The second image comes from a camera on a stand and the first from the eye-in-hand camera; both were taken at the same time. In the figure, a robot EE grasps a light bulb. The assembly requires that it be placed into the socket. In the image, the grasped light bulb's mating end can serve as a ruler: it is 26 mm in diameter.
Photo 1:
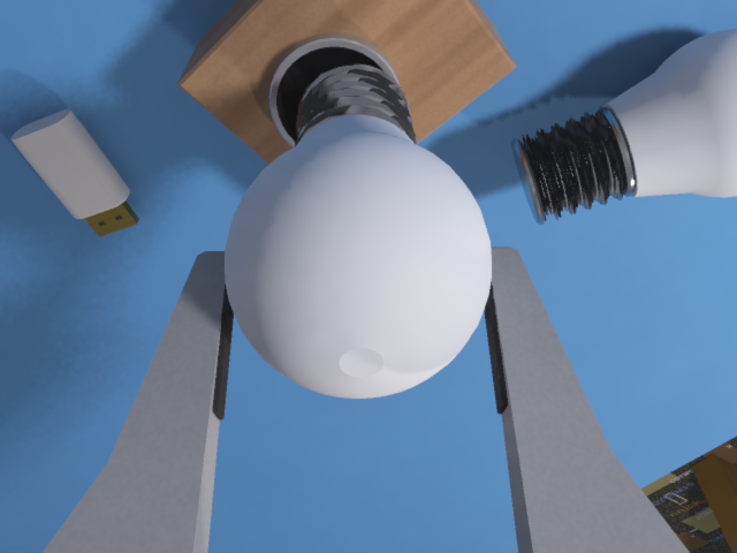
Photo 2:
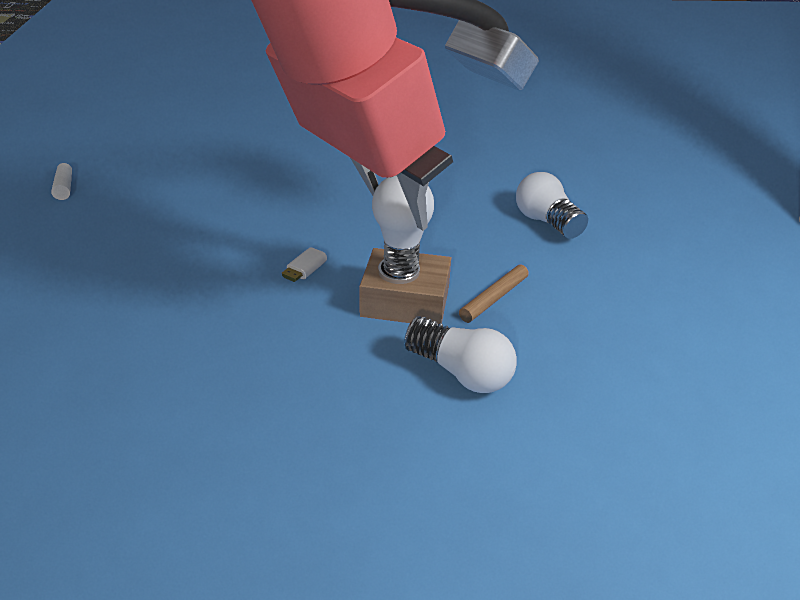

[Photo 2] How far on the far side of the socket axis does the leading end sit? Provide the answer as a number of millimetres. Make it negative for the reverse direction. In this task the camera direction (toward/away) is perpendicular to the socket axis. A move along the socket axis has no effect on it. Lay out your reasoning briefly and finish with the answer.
Photo 2: leading end at [401, 267], socket at [399, 267]
Photo 1: leading end at [354, 116], socket at [335, 105]
Let g be the gap along the axis, d the offset away from photo 2's camera, and s the offset to the right in photo 2
s ≈ 1.5 mm
In photo 2 it looks -0.6 mm out along the axis: 0.81 g + 0.59 d = -0.6
In photo 1 it looks 2.2 mm out along the axis: 0.42 g - 0.54 d - 0.73 s = 2.2
Solving: g = 2.4 mm, d = -4.3 mm
Answer: -4.3
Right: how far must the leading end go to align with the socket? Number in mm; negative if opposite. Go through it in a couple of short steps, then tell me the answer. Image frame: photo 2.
Leading end at [401, 267], socket at [399, 267]
Gap along the axis ≈ 2.4 mm
Pushed straight in, it lands at [401, 270]
Its miss has a component of 2.1 px right
Scale that way ≈ 1.37 px/mm
Offset = 2.1 / 1.37 = 1.5 mm
Answer: -1.5
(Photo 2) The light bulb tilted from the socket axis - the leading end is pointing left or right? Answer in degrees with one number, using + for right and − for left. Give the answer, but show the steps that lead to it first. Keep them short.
Leading end at [401, 267]
50 mm back along its center line: [402, 208]
If it were straight, that would be at [402, 208]
The difference has a component of 0.0 px right
At about 1.46 px/mm, that's 0.0 / 1.46 = 0.0 mm
Its back end leans asin(0.0 / 50) = 0° that way
Answer: 0
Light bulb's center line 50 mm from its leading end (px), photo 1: [358, 251]
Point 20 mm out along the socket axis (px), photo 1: [334, 148]
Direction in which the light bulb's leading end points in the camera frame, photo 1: [-0.03, -0.64, 0.77]
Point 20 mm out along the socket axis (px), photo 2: [399, 244]
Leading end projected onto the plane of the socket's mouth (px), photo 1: [354, 111]
